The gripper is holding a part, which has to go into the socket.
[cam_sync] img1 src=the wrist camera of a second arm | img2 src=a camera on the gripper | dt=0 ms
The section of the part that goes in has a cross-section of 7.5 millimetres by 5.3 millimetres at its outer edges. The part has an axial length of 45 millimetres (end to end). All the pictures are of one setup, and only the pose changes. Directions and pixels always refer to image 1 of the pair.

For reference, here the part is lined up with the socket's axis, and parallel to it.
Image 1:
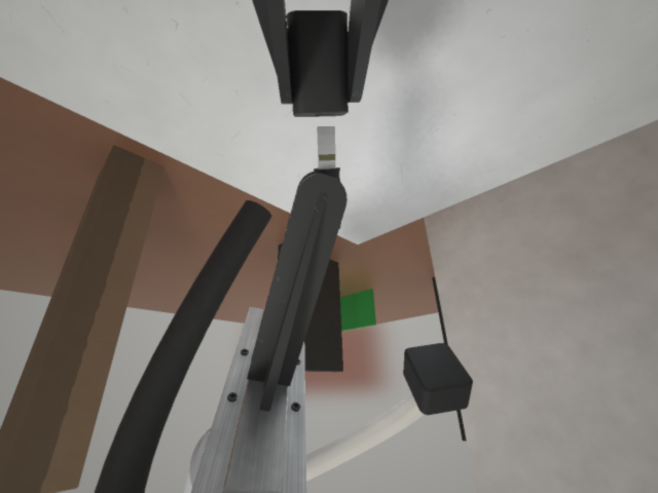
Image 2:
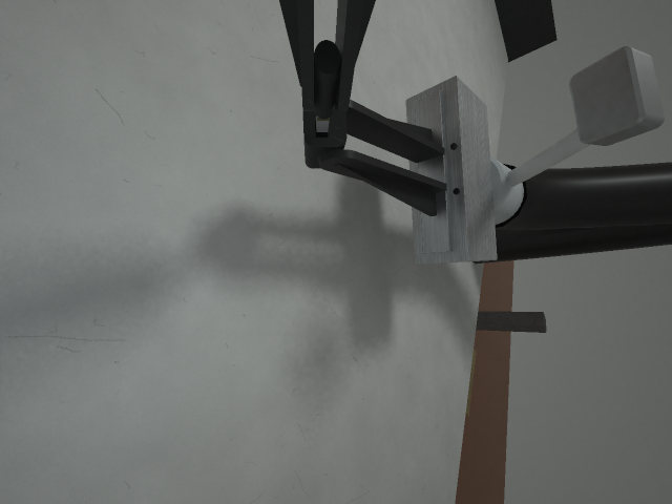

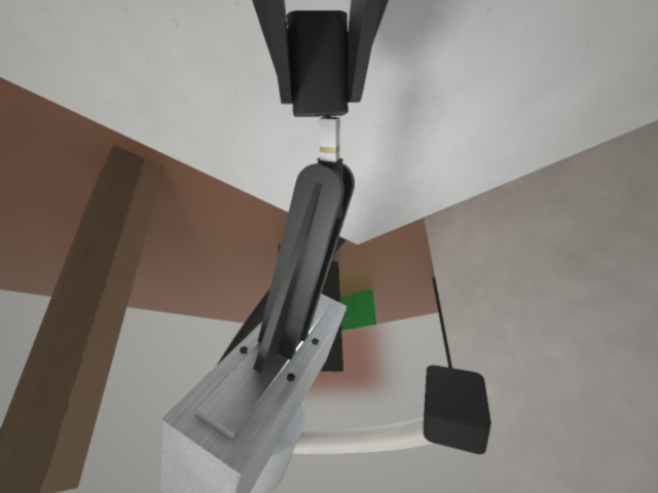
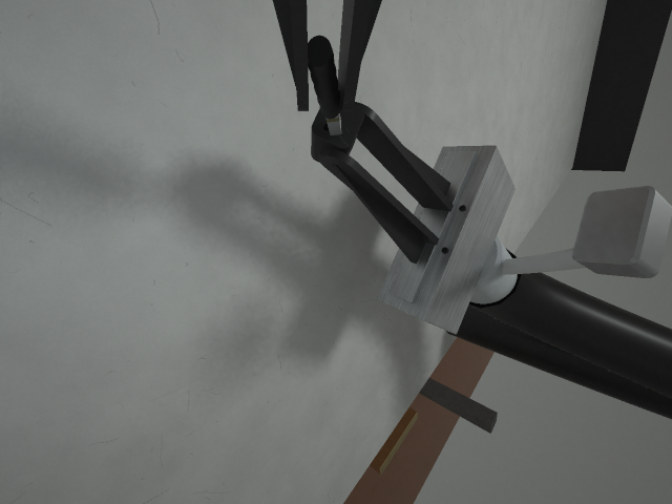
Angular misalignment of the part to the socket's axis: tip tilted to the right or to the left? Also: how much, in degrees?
right, 1°
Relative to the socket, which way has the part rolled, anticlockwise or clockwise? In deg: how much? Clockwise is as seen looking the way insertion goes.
anticlockwise, 27°
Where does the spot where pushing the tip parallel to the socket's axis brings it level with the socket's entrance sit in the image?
(329, 114)

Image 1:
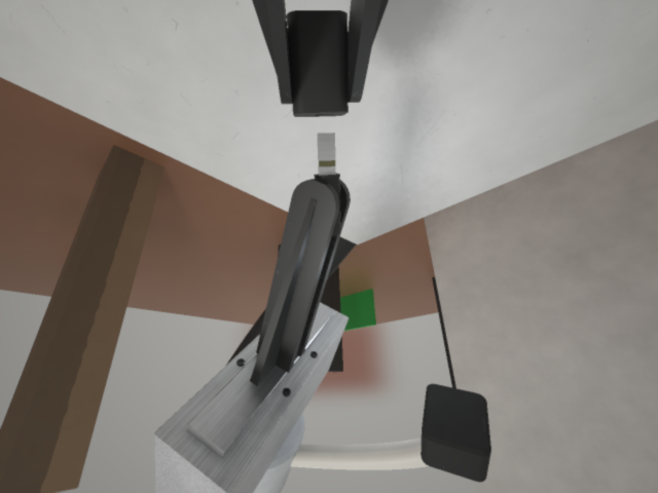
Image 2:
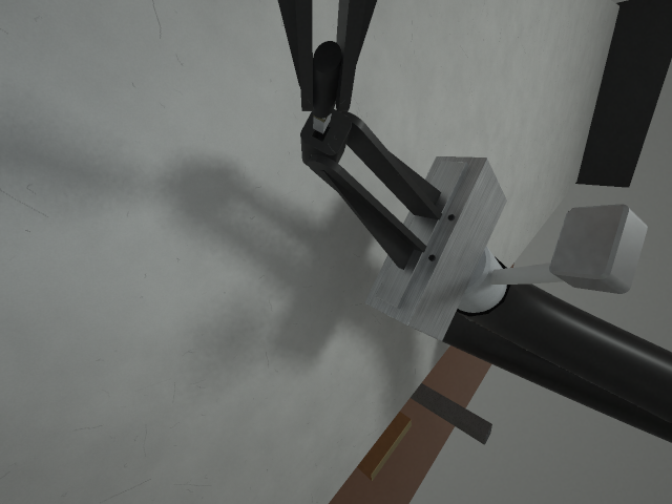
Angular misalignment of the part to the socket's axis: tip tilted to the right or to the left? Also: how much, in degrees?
0°
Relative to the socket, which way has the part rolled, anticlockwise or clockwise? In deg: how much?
0°
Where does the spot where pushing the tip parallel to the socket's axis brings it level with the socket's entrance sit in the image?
(325, 115)
